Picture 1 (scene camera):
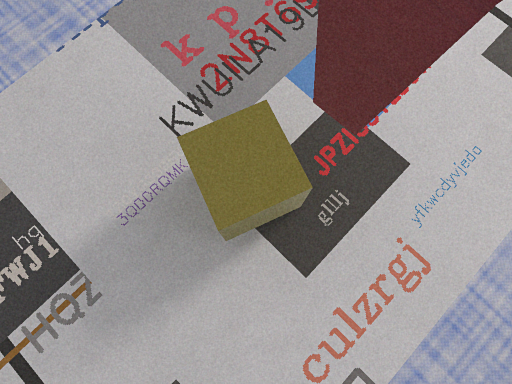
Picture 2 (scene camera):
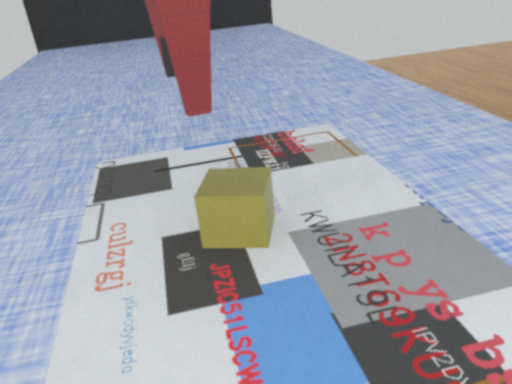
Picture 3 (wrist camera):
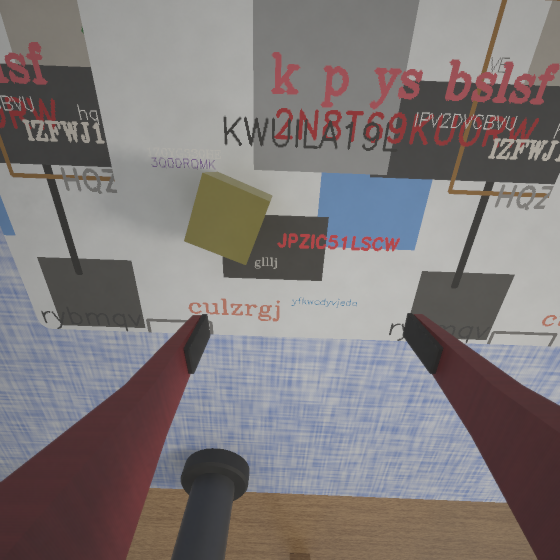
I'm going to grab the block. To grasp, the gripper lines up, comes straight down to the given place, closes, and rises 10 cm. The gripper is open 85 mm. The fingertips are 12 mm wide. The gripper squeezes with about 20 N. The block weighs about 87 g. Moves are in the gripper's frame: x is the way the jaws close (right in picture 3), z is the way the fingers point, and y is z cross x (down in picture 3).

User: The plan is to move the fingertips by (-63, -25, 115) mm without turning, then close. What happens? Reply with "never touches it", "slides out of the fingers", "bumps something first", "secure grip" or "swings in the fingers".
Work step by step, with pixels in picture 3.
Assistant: Open fingertips: (166, 220) and (270, 219)
Their height above the table: 9 mm
Way in: clear.
The fingers overlap it by 34 mm from their tips.
Width at the pads: 53 mm
Once gripped, the pads press on it about 20° from head-on.
Weight: about 87 g
Center of mass: (231, 216), 5 mm horizontally from the middle of where it's gripped
The pads can hold that.
Answer: secure grip
